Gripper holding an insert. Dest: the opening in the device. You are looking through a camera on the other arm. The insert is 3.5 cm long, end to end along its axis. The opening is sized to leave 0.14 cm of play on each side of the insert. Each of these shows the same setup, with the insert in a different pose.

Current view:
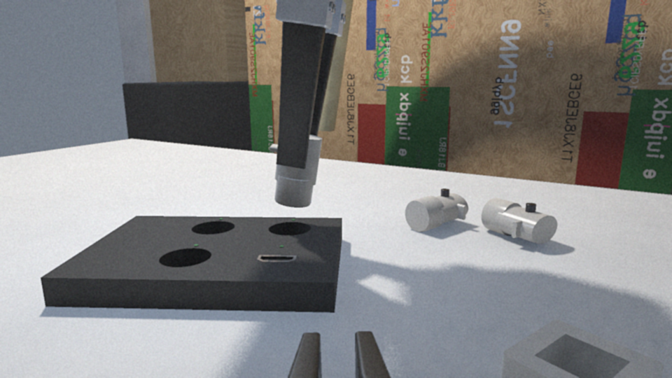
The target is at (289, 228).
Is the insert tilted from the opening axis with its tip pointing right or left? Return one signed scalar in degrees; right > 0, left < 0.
-8
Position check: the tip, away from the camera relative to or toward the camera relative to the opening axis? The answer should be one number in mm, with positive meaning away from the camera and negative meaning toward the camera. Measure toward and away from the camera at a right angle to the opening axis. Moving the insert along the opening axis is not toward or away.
4.7
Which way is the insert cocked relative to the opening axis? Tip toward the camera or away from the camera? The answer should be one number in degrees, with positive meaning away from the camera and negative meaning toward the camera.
2
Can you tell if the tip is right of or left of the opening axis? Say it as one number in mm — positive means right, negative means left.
1.8
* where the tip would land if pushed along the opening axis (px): (293, 225)

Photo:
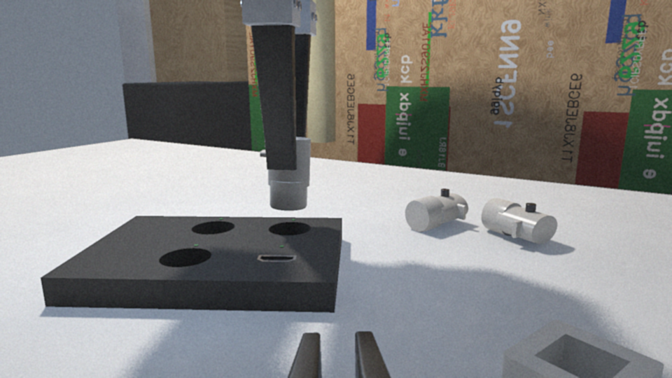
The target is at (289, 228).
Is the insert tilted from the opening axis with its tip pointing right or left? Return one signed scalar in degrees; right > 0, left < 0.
-3
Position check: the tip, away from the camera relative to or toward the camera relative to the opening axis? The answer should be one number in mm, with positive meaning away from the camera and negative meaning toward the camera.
1.9
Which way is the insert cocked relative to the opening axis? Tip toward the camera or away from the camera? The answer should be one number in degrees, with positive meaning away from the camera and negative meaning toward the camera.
-2
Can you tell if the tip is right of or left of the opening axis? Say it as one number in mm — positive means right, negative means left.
-0.4
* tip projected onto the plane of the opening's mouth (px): (289, 227)

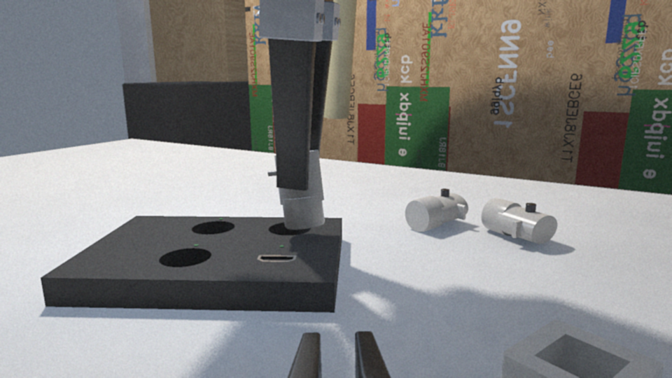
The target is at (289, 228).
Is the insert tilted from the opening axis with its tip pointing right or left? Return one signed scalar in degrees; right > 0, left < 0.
6
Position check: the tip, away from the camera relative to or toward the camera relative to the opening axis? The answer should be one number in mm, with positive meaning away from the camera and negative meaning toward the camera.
-15.4
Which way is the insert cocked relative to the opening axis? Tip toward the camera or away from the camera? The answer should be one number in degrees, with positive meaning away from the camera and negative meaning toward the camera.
-8
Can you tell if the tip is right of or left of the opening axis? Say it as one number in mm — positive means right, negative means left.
7.7
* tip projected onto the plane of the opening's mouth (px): (305, 238)

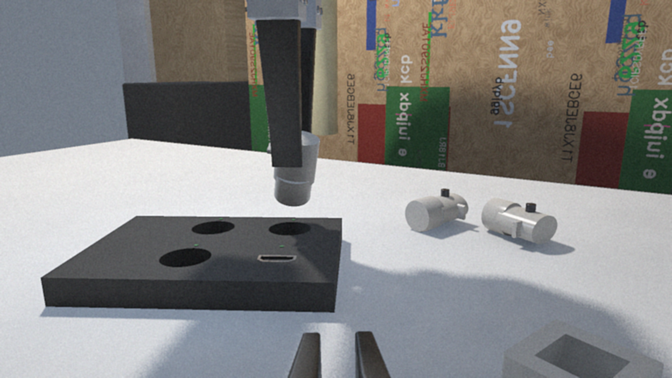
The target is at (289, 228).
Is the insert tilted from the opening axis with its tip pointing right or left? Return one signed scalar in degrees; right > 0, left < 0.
-6
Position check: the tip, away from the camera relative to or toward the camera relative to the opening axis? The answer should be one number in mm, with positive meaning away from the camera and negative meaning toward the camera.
9.0
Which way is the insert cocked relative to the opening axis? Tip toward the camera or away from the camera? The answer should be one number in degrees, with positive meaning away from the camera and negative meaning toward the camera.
20
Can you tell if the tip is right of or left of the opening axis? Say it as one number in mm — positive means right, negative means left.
1.6
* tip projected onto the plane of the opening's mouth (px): (292, 222)
